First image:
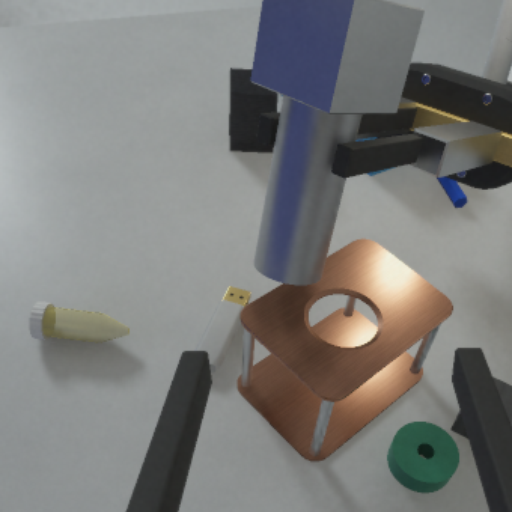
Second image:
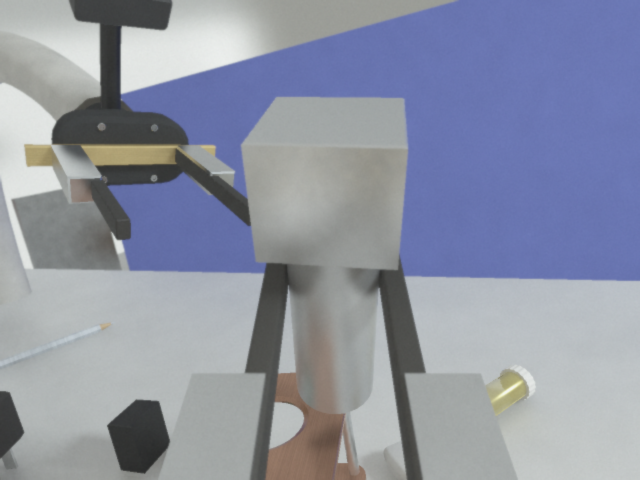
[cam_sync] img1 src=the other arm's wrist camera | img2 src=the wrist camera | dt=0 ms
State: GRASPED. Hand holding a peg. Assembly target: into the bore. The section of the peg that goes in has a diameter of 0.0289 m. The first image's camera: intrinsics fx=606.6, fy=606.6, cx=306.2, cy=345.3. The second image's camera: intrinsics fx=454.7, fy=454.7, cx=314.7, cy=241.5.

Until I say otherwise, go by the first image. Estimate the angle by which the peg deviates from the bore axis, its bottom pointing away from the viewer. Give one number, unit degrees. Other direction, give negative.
-20
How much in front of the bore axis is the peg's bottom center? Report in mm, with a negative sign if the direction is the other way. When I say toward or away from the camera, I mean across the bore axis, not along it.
-11.1
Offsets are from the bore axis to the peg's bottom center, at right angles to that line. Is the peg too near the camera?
No
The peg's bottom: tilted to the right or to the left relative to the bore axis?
Left
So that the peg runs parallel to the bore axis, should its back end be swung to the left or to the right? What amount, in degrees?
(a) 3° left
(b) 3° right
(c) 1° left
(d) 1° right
a
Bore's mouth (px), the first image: (343, 317)
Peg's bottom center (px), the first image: (288, 268)
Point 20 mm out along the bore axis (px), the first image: (352, 284)
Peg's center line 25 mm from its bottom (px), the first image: (300, 211)
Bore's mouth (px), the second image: (265, 421)
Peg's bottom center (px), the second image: (334, 381)
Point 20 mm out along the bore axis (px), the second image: (255, 375)
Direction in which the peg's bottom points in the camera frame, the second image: [0.03, 0.84, 0.55]
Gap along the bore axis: 11.3 mm
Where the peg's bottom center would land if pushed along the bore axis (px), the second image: (339, 407)
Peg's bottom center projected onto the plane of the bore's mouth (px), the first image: (285, 287)
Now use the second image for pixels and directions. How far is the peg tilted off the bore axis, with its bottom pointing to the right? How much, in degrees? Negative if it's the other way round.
-4
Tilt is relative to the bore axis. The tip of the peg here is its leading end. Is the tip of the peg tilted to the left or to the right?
The tip is tilted to the left.
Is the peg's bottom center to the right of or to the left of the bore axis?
Right
